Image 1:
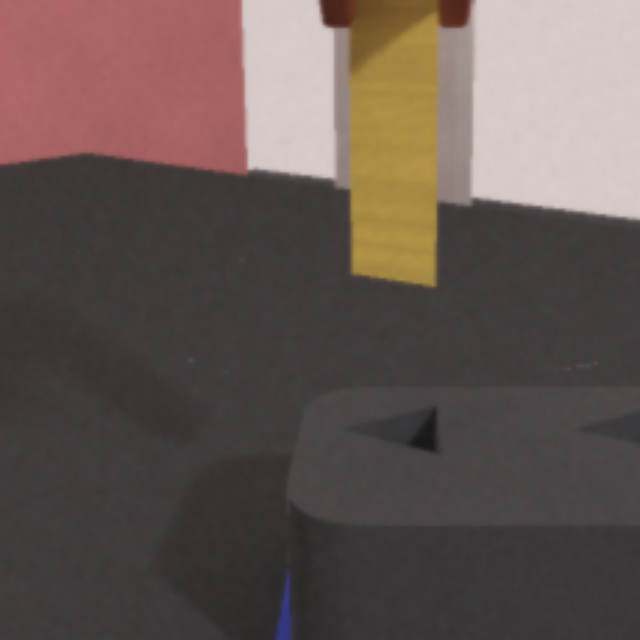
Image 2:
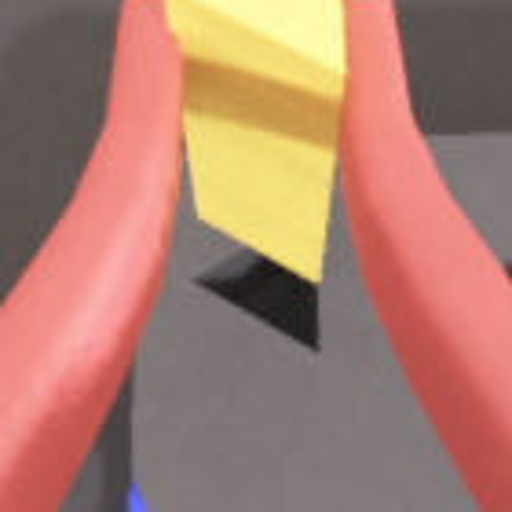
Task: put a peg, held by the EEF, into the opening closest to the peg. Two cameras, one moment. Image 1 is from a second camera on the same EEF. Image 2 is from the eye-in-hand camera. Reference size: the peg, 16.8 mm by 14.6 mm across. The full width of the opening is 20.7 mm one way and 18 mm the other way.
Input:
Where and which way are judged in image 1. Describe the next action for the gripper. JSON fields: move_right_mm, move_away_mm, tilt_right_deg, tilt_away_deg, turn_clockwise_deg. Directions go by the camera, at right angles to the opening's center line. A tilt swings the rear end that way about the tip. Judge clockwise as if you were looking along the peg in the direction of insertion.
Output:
{"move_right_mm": 0.0, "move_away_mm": 0.0, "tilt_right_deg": 0, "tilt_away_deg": 0, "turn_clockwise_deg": 0}
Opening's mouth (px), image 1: (406, 429)
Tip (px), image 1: (406, 273)
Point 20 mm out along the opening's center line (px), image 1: (406, 326)
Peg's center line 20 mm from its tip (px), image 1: (406, 161)
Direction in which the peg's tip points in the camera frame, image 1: [0.00, 0.98, 0.22]
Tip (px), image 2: (276, 214)
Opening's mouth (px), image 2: (275, 278)
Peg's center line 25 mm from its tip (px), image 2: (277, 143)
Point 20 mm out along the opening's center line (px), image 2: (276, 237)
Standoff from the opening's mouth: 30 mm
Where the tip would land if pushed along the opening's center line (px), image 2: (275, 278)
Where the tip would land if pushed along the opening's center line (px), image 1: (406, 429)
